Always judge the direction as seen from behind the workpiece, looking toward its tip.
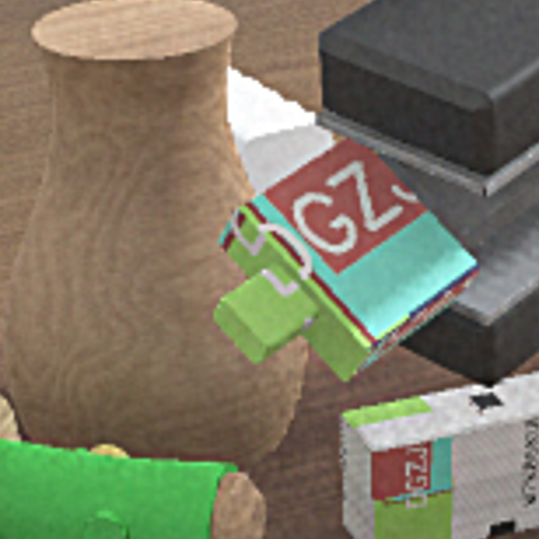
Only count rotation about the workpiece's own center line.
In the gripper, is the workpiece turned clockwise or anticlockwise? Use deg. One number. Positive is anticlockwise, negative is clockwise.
32
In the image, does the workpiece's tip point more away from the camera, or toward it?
Toward
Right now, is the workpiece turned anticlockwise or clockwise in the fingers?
Anticlockwise
